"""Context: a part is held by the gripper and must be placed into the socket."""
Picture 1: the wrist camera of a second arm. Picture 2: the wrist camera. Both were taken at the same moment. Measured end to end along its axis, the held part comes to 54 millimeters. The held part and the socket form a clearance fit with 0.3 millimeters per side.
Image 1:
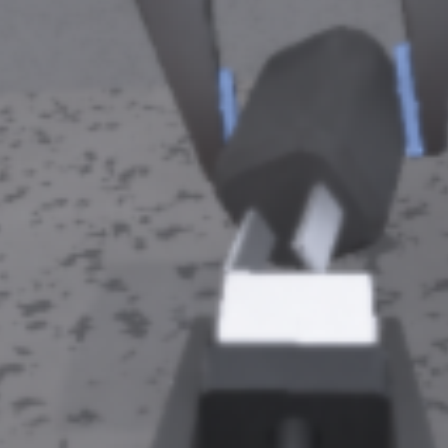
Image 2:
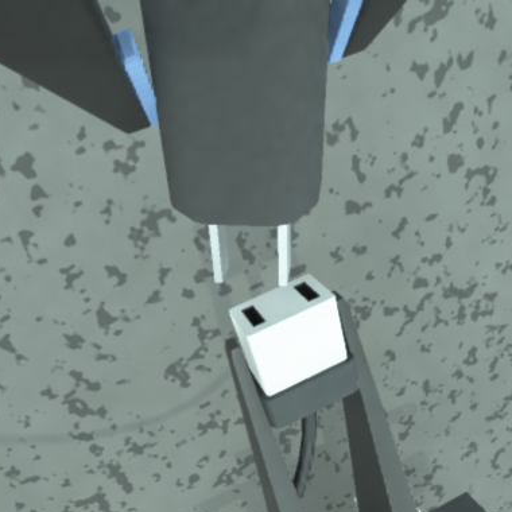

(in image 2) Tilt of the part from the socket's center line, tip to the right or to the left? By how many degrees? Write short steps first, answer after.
Tip at [253, 277]
30 mm back along its center line: [245, 119]
If it were straight, that would be at [205, 125]
The difference has a component of 39.8 px to the right
At about 6.12 px/mm, that's 39.8 / 6.12 = 6.5 mm
Its tail end leans asin(6.5 / 30) = 13° that way, so its tip points to the left
Answer: 13 degrees left
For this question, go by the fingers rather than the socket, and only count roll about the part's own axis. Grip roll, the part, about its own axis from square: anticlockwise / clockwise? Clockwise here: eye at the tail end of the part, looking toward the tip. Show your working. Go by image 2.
Across its tip, its midline runs from [218, 275] to [288, 278]
Square in the fingers, that would run from [218, 282] to [287, 271]
So it's rolled about 22° clockwise
Answer: Clockwise
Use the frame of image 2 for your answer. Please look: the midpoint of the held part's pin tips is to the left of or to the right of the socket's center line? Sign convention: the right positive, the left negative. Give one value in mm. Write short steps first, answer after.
Tip at [253, 277], socket at [279, 303]
Gap along the axis ≈ 8.6 mm
Pushed straight in, it lands at [263, 311]
Its miss has a component of 17.8 px to the left
Scale that way ≈ 4.74 px/mm
Offset = 17.8 / 4.74 = 3.8 mm
Answer: -3.8
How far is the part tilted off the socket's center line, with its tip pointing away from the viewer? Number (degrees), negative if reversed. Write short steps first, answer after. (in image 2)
If it were straight, the part would be seen about 61° from end-on
It's seen about 59° from end-on
Its tail end leans 61 - 59 = 2° toward the viewer, so its tip points away from the viewer
Answer: +2
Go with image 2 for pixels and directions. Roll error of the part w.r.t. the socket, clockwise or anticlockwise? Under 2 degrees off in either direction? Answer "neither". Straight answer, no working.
Clockwise
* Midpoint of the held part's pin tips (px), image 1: [272, 274]
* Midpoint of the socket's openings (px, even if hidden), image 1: [297, 310]
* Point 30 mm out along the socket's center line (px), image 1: [300, 201]
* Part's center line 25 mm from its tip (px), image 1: [306, 178]
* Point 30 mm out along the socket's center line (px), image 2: [241, 167]
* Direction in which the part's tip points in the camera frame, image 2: [0.05, 0.80, 0.60]
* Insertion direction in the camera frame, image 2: [0.27, 0.78, 0.56]
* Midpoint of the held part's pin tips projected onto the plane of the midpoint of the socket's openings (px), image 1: [270, 309]
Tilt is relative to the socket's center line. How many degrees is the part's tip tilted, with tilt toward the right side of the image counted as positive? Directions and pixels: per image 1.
-11°
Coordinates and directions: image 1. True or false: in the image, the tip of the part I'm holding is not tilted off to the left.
False
